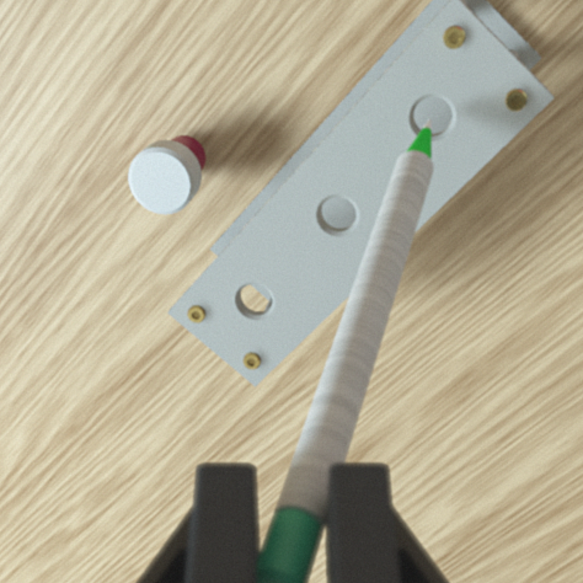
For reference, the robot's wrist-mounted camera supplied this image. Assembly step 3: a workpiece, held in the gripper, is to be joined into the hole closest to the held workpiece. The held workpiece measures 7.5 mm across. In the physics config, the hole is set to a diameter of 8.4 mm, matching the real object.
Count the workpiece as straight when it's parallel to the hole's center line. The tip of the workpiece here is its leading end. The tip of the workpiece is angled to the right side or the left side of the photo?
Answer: It is angled to the right side.
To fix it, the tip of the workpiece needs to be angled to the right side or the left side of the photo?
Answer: It needs to be angled to the left side.
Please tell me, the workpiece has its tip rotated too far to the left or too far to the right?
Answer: Too far to the right.
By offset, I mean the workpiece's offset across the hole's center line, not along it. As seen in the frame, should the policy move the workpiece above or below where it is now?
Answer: Below
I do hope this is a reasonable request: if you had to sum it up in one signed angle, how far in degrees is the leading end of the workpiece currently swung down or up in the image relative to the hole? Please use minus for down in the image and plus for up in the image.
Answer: +18°
